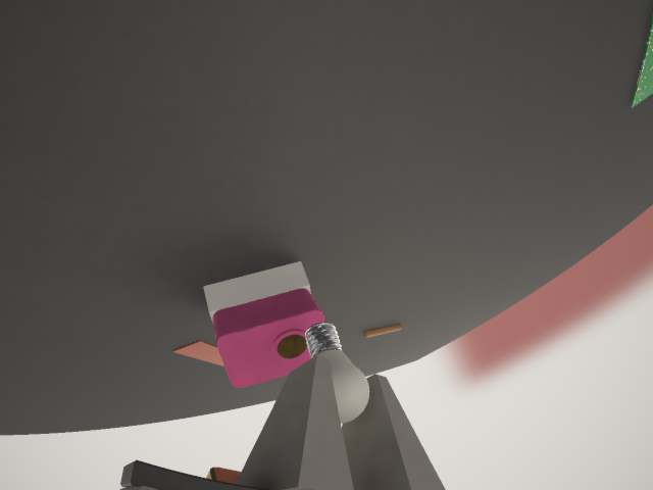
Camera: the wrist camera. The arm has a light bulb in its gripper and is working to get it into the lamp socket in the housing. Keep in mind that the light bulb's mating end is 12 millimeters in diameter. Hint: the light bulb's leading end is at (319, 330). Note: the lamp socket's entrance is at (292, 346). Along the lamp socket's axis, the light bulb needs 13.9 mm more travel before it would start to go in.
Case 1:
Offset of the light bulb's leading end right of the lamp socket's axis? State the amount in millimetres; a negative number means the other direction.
12.8
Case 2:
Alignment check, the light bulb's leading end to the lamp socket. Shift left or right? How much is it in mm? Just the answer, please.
Left, 12.8 mm
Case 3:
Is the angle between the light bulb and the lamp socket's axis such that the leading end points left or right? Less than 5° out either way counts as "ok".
Right
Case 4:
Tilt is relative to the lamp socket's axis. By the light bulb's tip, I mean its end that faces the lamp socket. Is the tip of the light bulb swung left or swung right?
It's swung right.
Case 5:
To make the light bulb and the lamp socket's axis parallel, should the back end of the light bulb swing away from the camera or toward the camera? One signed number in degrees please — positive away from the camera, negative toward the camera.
-19
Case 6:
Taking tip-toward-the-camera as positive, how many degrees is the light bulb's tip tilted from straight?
19 degrees
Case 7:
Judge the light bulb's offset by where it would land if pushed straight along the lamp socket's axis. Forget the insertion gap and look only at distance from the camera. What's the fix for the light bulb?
Move it away from the camera.
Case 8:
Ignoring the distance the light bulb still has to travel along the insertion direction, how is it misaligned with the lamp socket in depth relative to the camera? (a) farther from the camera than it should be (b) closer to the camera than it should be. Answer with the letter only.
b
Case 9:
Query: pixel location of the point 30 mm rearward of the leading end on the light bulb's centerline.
(340, 404)
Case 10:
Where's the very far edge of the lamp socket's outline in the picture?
(297, 356)
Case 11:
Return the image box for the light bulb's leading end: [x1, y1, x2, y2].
[304, 321, 334, 338]
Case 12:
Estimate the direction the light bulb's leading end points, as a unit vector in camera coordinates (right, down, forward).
[-0.24, -0.71, 0.66]
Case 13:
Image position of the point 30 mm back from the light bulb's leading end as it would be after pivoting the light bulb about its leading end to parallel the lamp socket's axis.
(351, 384)
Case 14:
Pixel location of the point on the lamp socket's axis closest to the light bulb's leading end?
(301, 368)
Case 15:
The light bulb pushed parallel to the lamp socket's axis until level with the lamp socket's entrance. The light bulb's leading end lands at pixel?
(308, 309)
